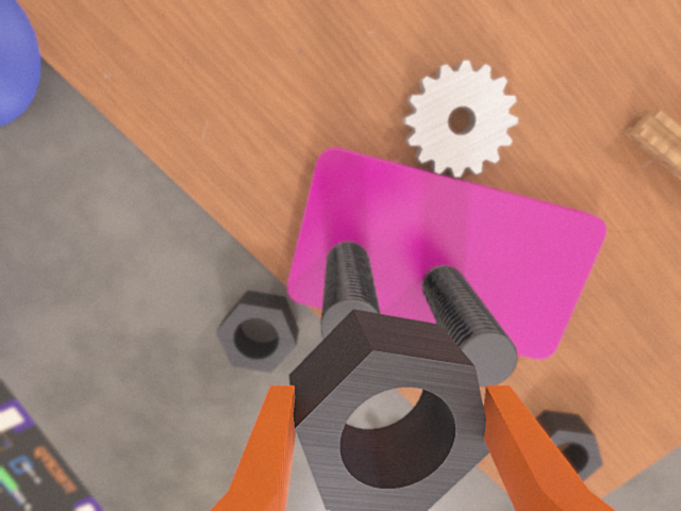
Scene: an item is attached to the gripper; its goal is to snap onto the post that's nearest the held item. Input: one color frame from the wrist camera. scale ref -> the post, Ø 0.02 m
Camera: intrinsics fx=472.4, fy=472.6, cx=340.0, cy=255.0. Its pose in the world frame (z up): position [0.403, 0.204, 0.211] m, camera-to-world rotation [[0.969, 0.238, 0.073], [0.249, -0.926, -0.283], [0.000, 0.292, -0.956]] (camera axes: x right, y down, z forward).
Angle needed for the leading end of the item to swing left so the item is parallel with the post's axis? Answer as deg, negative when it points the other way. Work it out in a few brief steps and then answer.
Leading end at (375, 385)
10 mm back along its center line: (388, 415)
If it were straight, that would be at (379, 415)
The difference has a component of 8.8 px right
At about 5.34 px/mm, that's 8.8 / 5.34 = 1.6 mm
Its tail end leans asin(1.6 / 10) = 9° that way, so its leading end points left
Final answer: -9
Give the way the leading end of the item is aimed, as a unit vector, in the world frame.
[-0.16, -0.04, -0.99]
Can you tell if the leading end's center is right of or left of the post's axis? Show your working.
Leading end at (375, 385), post at (351, 329)
Gap along the axis ≈ 46.5 mm
Pushed straight on, it lands at (364, 300)
Its miss has a component of 15.5 px right
Scale that way ≈ 3.28 px/mm
Offset = 15.5 / 3.28 = 4.7 mm
Final answer: right
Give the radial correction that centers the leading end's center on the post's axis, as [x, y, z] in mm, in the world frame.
[-1.3, -10.3, 0.0]
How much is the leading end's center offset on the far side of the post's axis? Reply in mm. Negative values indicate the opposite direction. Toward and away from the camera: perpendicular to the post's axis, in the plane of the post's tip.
-9.2
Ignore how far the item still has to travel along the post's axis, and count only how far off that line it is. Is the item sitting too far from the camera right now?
No
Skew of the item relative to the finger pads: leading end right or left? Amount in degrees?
10° left
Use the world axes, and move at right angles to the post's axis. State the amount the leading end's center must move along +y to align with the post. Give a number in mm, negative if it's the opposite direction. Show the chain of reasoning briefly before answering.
Move right ≈ -4.7 mm, along [0.94, 0.34, 0.00]
Move farther from the camera ≈ 9.2 mm, along [0.34, -0.94, 0.00]
y: -4.7 × 0.34 + 9.2 × -0.94 = -10.2 mm
Final answer: -10.2
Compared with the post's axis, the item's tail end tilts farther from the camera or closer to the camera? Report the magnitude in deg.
1° farther
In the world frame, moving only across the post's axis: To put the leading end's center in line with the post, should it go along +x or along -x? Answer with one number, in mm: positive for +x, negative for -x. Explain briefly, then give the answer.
Move right ≈ -4.7 mm, along [0.94, 0.34, 0.00]
Move farther from the camera ≈ 9.2 mm, along [0.34, -0.94, 0.00]
x: -4.7 × 0.94 + 9.2 × 0.34 = -1.3 mm
Final answer: -1.3
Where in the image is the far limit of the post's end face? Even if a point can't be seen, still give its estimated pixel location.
(354, 355)
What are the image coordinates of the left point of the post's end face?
(322, 331)
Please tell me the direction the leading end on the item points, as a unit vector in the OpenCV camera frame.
[-0.17, -0.29, 0.94]
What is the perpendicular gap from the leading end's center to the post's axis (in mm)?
10.4
